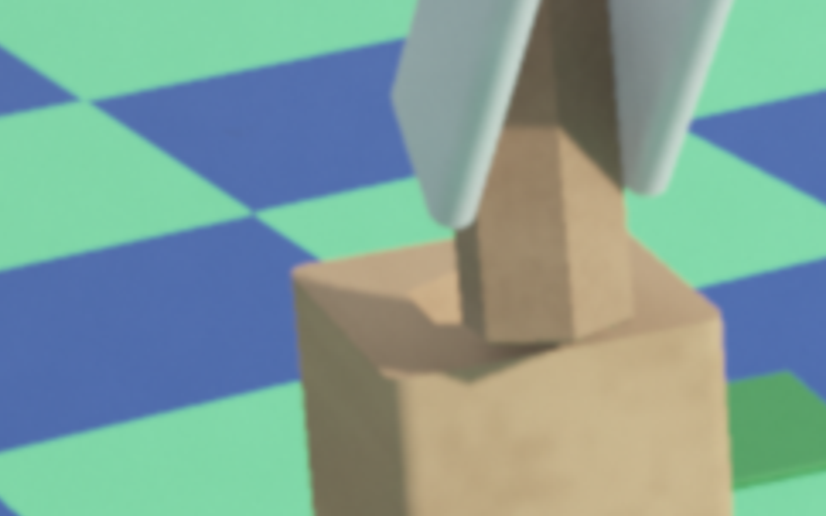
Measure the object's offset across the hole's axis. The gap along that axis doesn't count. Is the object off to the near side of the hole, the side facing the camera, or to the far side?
near
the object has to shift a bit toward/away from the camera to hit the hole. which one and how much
away, 16 mm
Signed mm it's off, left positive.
-3 mm
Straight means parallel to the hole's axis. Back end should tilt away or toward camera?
toward
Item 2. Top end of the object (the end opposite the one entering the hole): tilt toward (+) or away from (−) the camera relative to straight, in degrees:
-5°
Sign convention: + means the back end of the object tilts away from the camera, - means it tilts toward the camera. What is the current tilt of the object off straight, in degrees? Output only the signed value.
+5
